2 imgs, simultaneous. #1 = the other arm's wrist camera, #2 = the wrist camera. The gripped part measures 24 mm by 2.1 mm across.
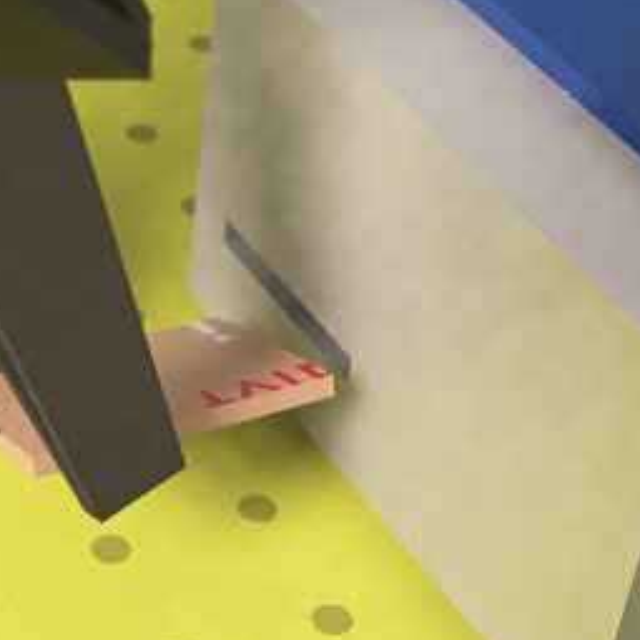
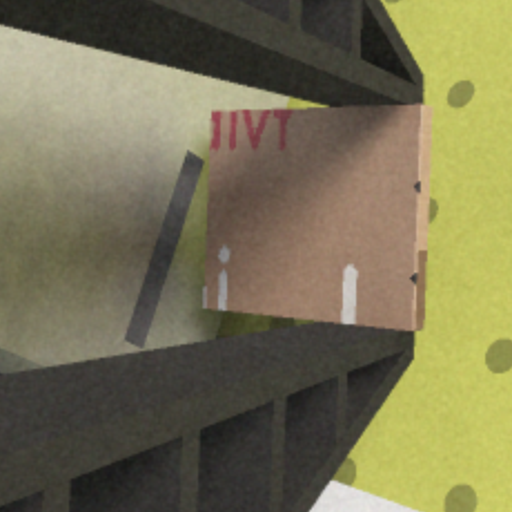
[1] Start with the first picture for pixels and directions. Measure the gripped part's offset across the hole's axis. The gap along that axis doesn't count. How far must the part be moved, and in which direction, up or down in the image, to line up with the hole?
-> 5.1 mm up
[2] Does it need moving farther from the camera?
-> Yes.
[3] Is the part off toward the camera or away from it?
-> toward
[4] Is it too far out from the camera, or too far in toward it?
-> Too far in toward the camera, 3.0 mm.
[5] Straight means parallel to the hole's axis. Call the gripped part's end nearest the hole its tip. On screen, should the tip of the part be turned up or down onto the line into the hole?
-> up
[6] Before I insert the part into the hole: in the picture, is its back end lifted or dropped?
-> Lifted
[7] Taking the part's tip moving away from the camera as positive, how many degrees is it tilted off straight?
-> -1.6°
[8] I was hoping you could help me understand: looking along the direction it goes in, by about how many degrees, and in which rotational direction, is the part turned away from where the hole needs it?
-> 23.1° counterclockwise
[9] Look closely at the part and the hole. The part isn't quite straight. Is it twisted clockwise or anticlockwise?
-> anticlockwise
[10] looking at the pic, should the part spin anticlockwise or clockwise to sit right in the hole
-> clockwise
